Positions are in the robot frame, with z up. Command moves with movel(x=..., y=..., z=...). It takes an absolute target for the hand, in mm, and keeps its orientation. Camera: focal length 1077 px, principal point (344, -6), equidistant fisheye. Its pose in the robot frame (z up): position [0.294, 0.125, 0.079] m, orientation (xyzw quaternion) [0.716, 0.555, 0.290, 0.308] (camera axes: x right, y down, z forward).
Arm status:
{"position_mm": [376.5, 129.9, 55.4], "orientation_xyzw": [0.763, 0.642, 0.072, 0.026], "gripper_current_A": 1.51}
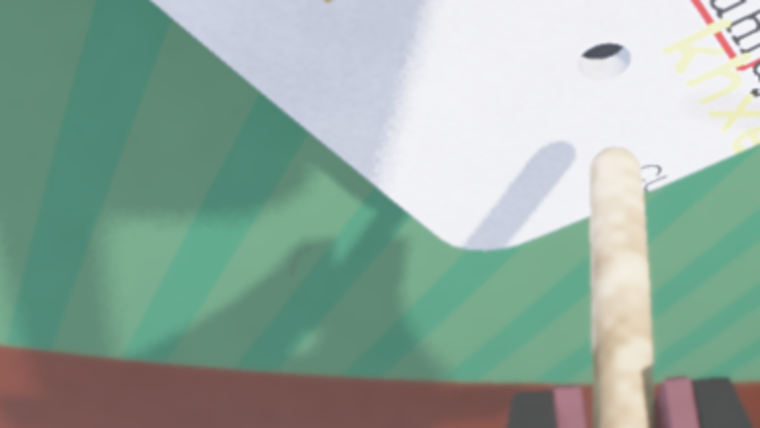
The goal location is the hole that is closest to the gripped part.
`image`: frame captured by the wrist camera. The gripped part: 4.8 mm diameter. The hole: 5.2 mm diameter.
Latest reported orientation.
[0.763, 0.642, 0.072, 0.026]
